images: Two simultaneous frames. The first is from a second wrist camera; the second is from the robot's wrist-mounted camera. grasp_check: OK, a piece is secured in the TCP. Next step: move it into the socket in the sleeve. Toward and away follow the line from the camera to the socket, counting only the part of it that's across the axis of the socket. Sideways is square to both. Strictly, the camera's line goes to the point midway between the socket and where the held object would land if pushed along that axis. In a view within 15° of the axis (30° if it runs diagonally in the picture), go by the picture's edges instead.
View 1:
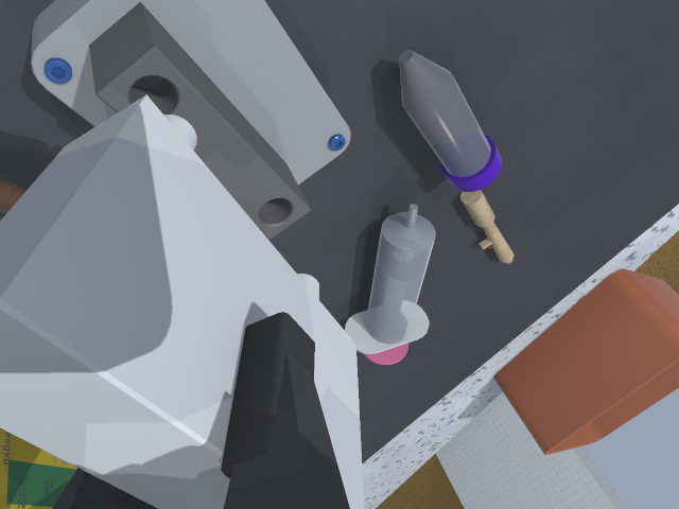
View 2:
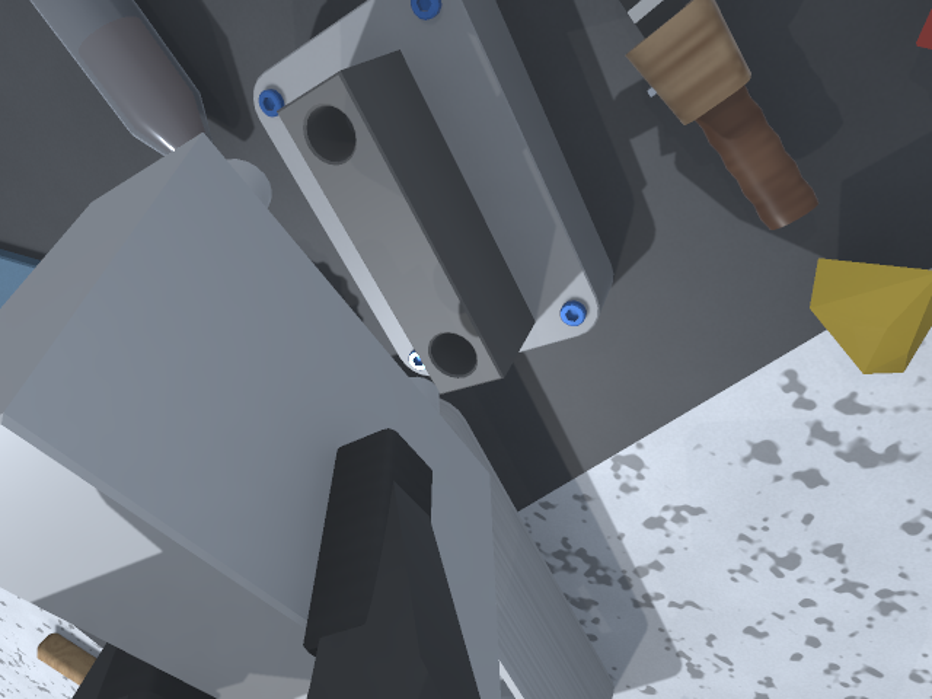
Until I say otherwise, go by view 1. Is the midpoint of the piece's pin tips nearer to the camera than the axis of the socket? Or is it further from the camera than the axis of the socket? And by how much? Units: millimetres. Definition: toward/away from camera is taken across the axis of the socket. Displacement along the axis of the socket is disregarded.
0.0 mm

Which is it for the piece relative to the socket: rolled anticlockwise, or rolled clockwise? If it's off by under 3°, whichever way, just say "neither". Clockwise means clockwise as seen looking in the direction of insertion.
neither

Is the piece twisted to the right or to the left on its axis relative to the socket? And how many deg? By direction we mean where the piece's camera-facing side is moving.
1° right

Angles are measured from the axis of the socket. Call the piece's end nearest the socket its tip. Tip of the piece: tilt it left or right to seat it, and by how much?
Left by 20°

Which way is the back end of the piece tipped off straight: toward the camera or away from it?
The back end is tipped toward the camera.

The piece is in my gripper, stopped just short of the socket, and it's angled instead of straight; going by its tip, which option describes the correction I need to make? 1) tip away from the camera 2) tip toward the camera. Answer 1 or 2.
2

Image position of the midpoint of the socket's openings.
[224, 164]

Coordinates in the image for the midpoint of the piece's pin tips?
[246, 219]

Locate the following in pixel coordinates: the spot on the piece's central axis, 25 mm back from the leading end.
[226, 309]

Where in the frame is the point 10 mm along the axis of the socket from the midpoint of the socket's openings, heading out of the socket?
[235, 191]

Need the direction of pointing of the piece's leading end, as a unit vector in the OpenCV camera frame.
[-0.01, -0.65, 0.76]

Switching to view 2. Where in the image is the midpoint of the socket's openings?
[395, 252]

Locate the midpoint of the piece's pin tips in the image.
[339, 301]

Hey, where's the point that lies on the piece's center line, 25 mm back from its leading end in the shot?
[311, 426]

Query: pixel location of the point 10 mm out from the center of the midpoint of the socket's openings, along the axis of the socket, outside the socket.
[367, 276]

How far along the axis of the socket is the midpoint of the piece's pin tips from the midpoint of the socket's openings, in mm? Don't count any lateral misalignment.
19.0 mm

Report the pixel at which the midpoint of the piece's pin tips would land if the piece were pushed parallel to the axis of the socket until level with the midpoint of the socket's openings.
[394, 251]

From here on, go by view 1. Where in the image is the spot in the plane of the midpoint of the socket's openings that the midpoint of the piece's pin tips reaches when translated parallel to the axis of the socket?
[224, 164]
